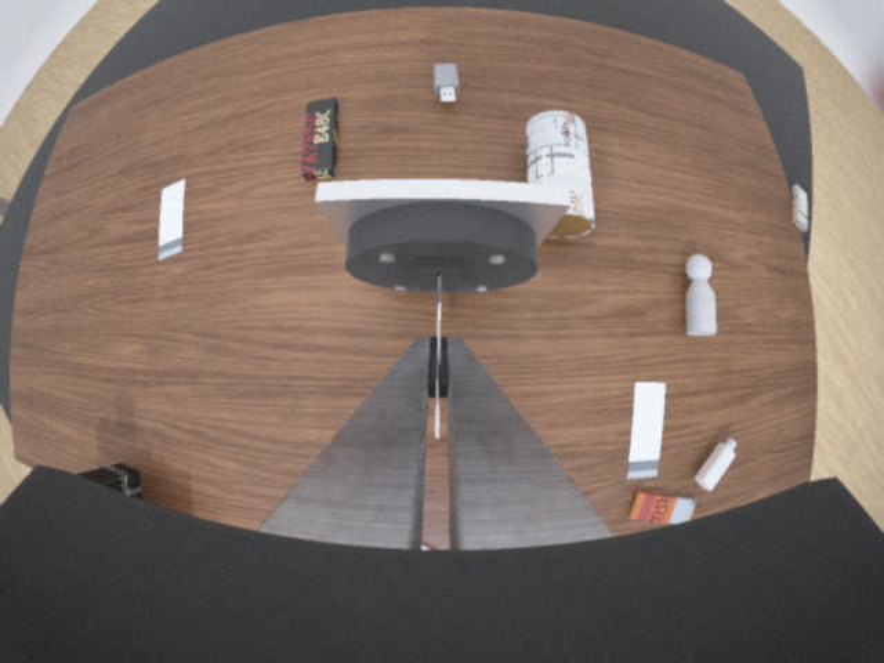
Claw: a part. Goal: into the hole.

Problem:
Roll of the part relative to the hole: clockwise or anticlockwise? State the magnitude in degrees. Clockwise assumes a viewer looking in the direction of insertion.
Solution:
2° clockwise

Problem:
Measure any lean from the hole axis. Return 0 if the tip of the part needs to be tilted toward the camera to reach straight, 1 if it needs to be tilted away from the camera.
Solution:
0

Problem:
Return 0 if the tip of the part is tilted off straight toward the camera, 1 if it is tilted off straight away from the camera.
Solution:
1

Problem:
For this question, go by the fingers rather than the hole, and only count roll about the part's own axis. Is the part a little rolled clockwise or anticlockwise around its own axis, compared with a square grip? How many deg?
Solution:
2° clockwise
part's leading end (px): (439, 285)
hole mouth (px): (439, 280)
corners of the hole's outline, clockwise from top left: (437, 273), (441, 273), (440, 287), (437, 287)
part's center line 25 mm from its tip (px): (438, 354)
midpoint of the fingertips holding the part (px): (438, 342)
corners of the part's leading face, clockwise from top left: (439, 274), (441, 274), (439, 294), (437, 294)
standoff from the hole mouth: 1.6 mm
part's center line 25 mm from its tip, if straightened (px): (438, 355)
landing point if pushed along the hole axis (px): (439, 280)
